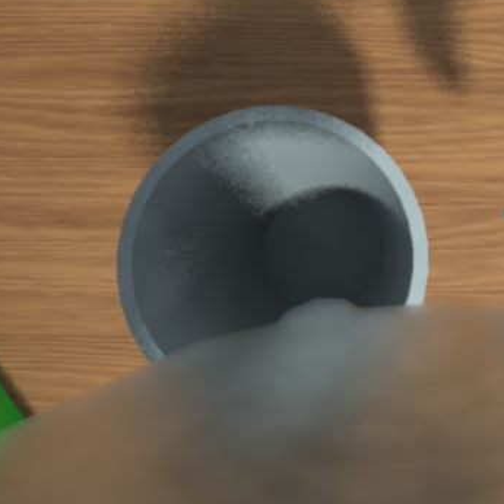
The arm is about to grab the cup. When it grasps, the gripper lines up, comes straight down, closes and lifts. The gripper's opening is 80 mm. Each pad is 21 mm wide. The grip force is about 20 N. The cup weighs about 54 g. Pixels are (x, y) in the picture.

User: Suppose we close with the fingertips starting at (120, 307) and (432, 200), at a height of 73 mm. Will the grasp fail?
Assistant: No
